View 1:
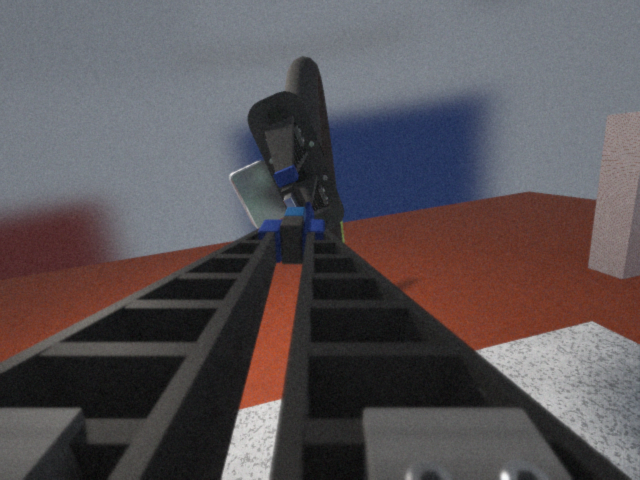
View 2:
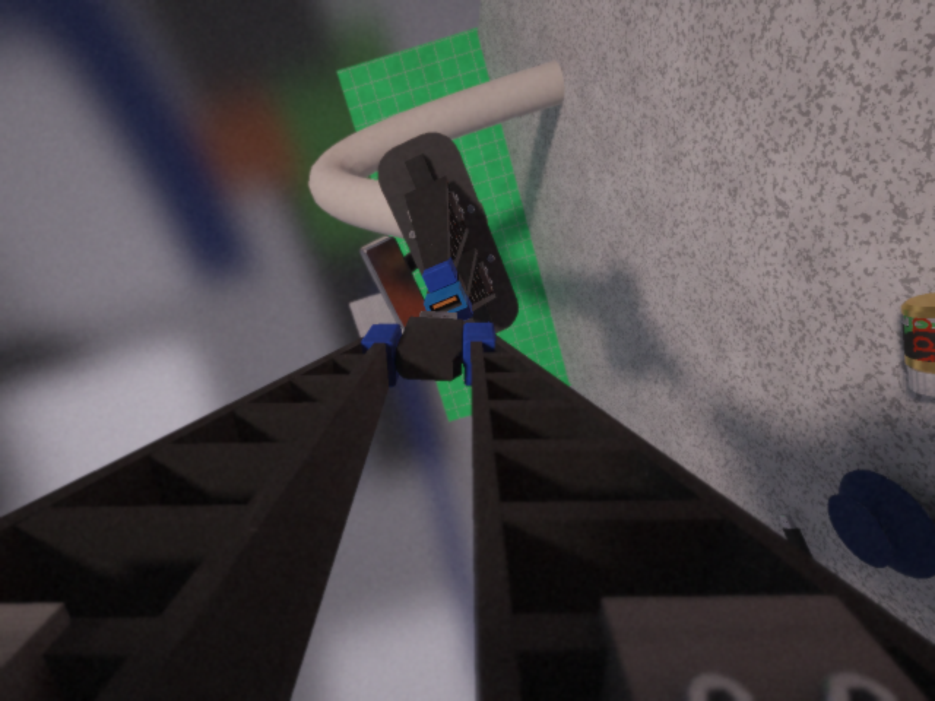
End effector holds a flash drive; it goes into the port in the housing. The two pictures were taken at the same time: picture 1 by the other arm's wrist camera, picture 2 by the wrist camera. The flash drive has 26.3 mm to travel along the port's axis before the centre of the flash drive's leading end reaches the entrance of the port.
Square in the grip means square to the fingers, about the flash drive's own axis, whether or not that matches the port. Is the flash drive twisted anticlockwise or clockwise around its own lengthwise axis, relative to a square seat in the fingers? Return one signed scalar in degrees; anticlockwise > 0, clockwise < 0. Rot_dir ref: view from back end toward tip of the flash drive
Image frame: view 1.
-4
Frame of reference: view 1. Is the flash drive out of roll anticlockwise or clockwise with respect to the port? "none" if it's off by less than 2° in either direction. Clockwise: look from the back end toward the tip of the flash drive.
clockwise
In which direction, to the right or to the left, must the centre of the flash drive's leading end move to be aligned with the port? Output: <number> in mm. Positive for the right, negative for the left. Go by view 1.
3.8
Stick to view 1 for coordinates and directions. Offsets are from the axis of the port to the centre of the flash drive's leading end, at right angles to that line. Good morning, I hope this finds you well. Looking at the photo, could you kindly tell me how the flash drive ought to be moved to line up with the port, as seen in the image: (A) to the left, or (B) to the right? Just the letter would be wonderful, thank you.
B
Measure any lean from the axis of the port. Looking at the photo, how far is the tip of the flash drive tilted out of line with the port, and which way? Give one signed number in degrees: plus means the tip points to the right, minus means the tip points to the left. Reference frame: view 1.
2°
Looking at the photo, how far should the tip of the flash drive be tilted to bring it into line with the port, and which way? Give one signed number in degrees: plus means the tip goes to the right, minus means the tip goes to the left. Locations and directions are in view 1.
-2°
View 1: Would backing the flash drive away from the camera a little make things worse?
Yes
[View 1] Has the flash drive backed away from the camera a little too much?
Yes
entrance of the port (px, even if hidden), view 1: [296, 223]
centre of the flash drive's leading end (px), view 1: [292, 208]
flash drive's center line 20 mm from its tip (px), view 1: [293, 199]
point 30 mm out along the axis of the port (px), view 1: [300, 206]
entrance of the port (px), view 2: [445, 305]
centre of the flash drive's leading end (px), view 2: [438, 317]
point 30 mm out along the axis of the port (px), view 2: [442, 332]
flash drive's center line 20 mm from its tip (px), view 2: [434, 337]
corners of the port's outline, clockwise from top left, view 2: [428, 305], [457, 293], [462, 305], [433, 316]
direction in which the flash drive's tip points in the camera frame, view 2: [0.00, -0.35, 0.94]
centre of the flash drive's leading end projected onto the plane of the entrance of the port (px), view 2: [441, 296]
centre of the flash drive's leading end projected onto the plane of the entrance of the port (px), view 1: [287, 224]
